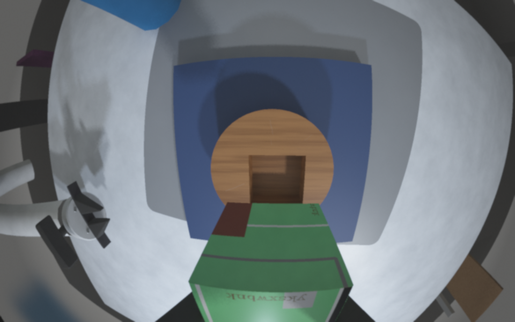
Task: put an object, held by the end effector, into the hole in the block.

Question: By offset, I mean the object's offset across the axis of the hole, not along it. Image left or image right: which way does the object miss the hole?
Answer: Image left
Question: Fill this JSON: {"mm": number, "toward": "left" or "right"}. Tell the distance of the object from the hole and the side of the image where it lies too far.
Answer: {"mm": 3.0, "toward": "left"}
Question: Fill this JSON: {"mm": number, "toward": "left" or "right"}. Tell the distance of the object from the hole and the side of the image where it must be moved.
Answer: {"mm": 3.0, "toward": "right"}
